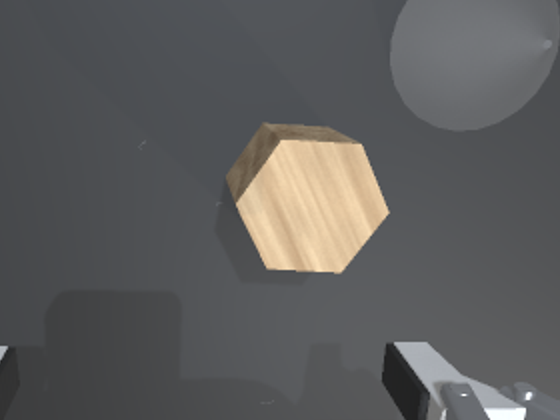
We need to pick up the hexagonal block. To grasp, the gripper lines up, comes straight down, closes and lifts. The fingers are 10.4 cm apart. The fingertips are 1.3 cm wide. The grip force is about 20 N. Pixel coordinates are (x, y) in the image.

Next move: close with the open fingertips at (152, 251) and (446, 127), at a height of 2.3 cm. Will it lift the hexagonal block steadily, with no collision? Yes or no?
Yes
